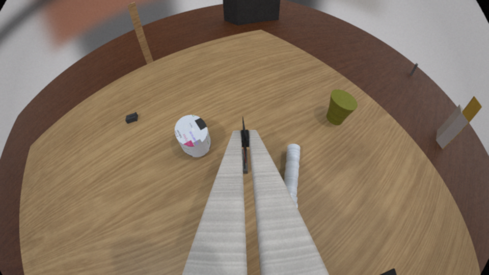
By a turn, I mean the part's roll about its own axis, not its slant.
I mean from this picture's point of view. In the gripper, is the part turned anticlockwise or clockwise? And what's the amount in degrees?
Anticlockwise, 5.2 deg
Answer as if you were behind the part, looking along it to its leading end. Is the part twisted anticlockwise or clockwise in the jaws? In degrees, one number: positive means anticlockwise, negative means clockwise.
5.2
